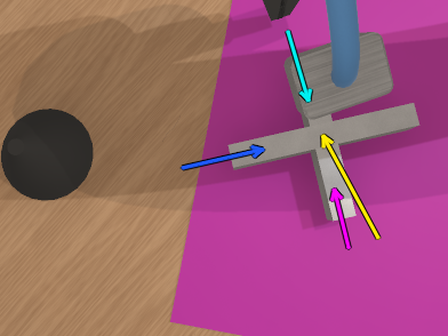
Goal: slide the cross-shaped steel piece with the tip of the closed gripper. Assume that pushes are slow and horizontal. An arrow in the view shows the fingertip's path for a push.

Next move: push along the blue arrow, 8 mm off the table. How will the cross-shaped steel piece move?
It slides along with almost no turn.
